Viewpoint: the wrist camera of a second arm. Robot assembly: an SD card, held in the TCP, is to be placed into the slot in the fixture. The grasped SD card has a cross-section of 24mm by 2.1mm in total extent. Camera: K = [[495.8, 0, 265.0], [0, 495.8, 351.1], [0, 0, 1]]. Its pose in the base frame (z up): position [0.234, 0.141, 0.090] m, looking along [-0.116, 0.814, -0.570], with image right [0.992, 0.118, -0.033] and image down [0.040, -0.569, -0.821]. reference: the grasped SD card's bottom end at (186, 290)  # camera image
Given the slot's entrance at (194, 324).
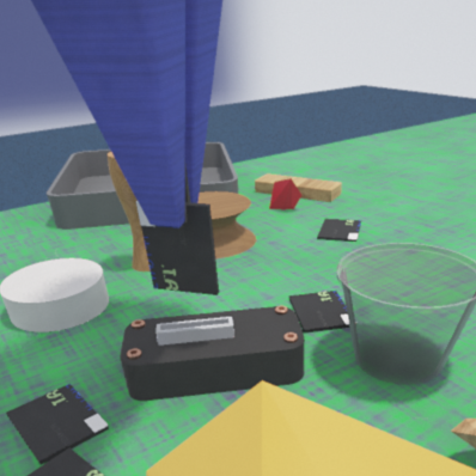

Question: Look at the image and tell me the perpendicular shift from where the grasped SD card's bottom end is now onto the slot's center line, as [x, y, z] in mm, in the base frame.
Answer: [0.9, 1.6, 0.0]
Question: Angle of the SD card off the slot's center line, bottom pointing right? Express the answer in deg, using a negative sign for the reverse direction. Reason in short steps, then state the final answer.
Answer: Bottom at (186, 290)
20 mm back along its center line: (178, 238)
If it were straight, that would be at (178, 236)
The difference has a component of 0.7 px left
At about 3.08 px/mm, that's 0.7 / 3.08 = 0.2 mm
Its tail end leans asin(0.2 / 20) = 1° that way, so its bottom points right
=> 1
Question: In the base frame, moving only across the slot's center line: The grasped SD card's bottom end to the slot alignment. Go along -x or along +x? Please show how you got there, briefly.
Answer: Move right ≈ 1.3 mm, along [0.95, 0.30, 0.00]
Move to the far side ≈ 1.3 mm, along [-0.30, 0.95, 0.00]
x: 1.3 × 0.95 + 1.3 × -0.3 = 0.8 mm
=> +x
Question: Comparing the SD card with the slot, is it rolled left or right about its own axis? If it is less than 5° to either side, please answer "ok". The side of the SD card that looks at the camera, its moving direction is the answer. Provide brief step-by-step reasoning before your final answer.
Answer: Across its bottom, its midline runs from (154, 287) to (218, 294)
Matched to the slot, that would run from (151, 294) to (220, 287)
So it's rolled about 22° left
=> left
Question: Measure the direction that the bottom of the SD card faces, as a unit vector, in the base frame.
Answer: [-0.01, 0.06, -1.00]
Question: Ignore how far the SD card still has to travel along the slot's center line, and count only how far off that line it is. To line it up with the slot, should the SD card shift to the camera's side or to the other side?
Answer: the other side
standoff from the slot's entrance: 14.8 mm
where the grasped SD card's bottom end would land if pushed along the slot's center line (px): (191, 326)
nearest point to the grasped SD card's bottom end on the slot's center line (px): (189, 288)
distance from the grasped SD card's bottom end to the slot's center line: 1.9 mm
